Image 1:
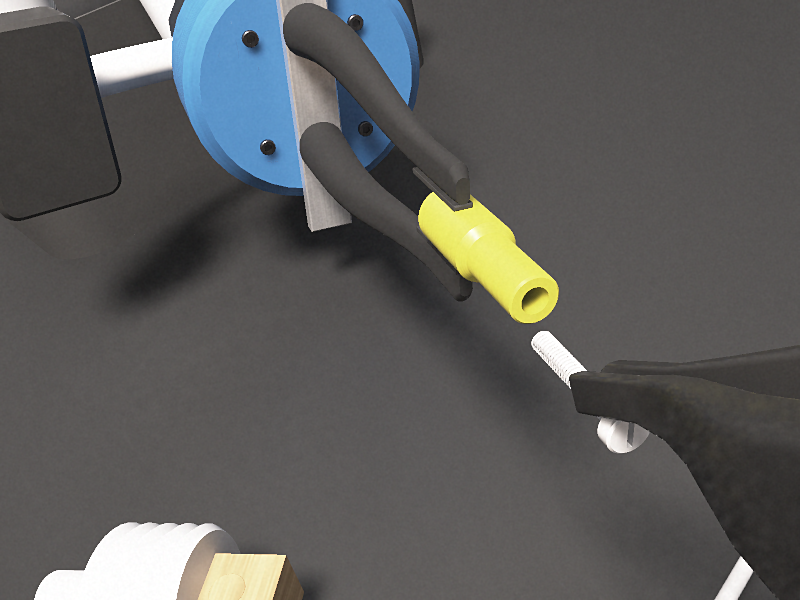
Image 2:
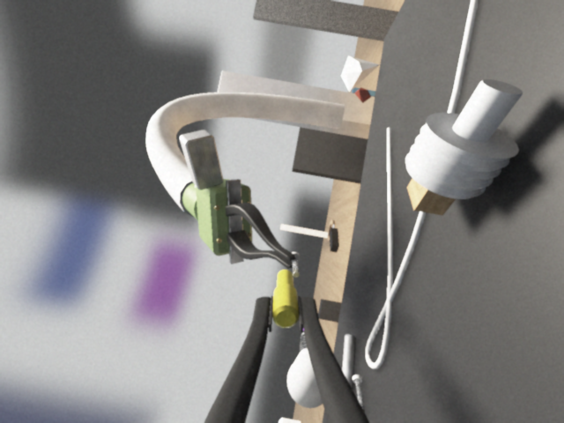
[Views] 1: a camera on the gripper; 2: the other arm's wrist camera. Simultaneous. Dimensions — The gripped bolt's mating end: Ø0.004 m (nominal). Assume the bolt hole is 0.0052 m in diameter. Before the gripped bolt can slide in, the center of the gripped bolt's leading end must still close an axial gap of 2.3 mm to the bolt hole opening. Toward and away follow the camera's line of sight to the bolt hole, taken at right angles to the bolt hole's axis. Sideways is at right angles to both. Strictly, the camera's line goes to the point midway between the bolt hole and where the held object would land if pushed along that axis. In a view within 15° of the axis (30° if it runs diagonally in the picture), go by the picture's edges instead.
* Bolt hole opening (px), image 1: (535, 300)
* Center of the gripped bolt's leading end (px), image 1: (541, 340)
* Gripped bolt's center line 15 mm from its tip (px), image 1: (587, 388)
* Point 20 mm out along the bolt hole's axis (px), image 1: (599, 363)
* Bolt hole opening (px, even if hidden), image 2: (285, 276)
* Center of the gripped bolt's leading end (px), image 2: (296, 274)
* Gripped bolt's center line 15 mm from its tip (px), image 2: (295, 263)
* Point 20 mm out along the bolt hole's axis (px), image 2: (285, 261)
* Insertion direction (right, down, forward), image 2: [-0.01, 0.26, -0.97]
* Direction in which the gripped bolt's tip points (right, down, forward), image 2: [-0.01, 0.26, -0.97]
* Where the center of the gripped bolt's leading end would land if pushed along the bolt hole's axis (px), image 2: (296, 276)
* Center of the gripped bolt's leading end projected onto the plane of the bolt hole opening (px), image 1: (534, 333)

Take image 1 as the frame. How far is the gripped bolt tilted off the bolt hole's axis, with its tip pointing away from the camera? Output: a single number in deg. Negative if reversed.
0.0

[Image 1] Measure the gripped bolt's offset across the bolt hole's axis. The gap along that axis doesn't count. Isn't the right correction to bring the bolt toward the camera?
Yes

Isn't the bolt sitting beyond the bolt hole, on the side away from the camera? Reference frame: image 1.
Yes
